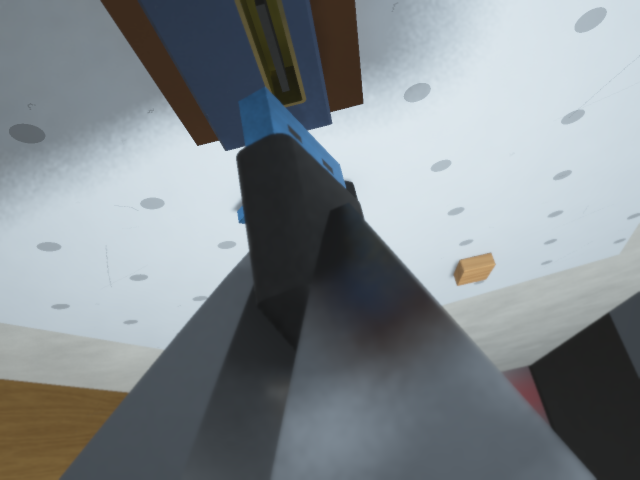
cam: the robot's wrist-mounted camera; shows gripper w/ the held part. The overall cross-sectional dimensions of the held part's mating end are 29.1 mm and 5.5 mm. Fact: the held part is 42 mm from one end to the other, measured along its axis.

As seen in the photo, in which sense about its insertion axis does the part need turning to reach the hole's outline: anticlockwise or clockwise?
clockwise

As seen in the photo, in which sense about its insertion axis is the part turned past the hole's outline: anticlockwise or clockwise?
anticlockwise

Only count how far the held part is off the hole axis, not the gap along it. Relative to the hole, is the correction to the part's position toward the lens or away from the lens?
Toward the lens

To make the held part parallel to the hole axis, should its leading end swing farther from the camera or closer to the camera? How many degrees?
2 degrees closer

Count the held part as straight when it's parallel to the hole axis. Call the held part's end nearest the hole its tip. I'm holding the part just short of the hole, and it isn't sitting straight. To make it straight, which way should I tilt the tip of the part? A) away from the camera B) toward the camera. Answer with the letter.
B

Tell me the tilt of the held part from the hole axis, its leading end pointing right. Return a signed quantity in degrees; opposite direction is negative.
0

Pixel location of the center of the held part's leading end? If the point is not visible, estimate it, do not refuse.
(295, 135)

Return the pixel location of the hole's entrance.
(275, 55)

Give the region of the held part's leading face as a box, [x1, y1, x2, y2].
[238, 85, 339, 174]

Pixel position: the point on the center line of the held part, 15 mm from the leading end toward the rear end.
(309, 201)

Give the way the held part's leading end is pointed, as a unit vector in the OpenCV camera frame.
[-0.19, -0.88, 0.44]

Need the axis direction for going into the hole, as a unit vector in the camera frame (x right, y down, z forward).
[-0.19, -0.90, 0.40]

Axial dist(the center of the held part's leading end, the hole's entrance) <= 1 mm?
No

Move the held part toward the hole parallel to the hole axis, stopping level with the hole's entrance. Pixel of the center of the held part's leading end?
(280, 66)
